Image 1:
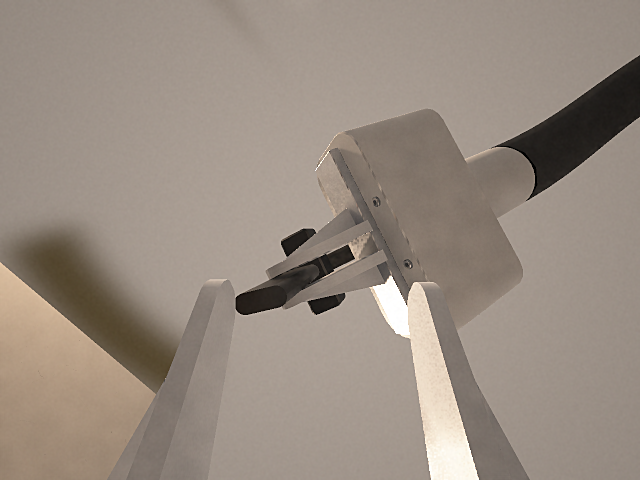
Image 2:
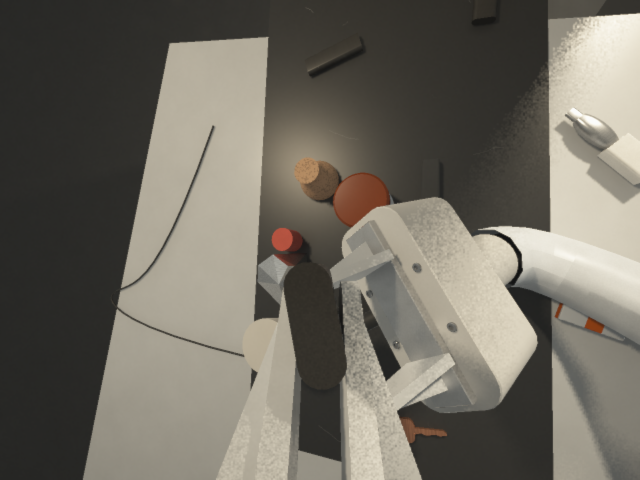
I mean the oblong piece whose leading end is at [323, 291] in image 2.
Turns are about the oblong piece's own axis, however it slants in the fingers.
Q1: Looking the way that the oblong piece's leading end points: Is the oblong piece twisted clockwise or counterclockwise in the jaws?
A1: counterclockwise

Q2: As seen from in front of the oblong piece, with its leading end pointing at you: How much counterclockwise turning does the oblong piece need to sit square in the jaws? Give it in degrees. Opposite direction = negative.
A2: 12

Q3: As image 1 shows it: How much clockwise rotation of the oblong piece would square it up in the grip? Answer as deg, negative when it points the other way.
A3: -12
